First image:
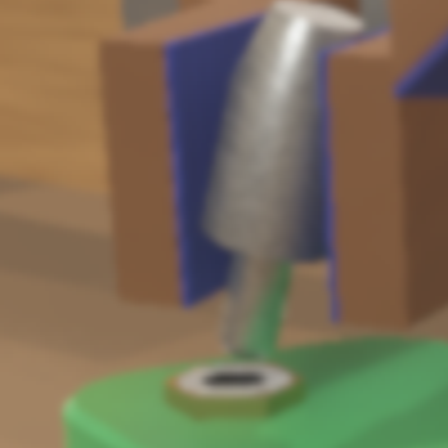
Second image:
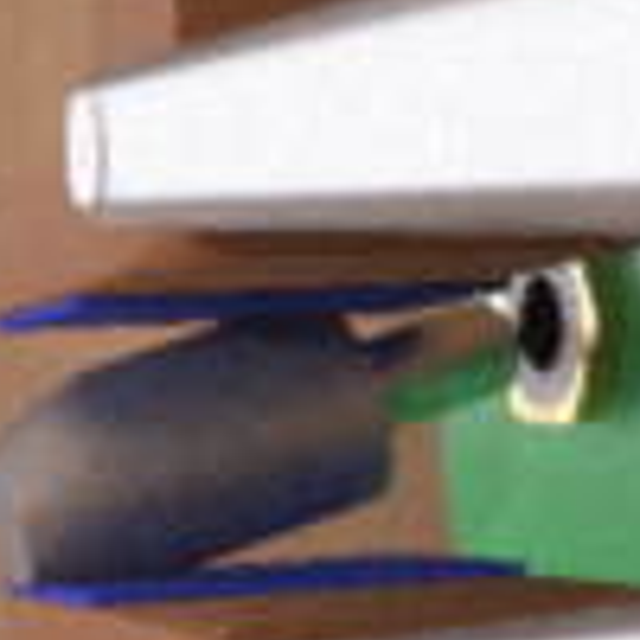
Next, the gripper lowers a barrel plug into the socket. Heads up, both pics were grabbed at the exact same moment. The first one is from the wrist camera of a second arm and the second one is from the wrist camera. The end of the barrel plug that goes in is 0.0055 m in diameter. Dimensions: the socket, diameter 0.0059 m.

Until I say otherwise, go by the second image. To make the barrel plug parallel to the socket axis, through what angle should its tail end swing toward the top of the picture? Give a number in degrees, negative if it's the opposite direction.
15
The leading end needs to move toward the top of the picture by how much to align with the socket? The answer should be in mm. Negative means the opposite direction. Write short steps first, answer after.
Leading end at [504, 341], socket at [541, 324]
Gap along the axis ≈ 2.7 mm
Pushed straight in, it lands at [546, 339]
Its miss has a component of 15.4 px toward the bottom of the picture
Scale that way ≈ 17.21 px/mm
Offset = 15.4 / 17.21 = 0.9 mm
=> 0.9
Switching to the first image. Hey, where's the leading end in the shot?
[244, 350]
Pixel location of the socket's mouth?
[234, 379]
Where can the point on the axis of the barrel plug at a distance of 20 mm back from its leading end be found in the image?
[290, 142]
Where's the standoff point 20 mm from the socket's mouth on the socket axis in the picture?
[225, 162]
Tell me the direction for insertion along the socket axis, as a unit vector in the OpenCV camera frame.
[-0.01, 0.96, 0.29]
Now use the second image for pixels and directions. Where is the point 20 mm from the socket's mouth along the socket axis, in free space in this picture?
[220, 337]
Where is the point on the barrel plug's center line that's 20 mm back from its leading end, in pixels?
[195, 449]
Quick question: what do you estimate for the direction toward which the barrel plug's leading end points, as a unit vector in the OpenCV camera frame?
[0.88, -0.29, 0.36]
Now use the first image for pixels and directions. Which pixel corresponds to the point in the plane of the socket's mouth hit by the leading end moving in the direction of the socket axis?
[245, 379]
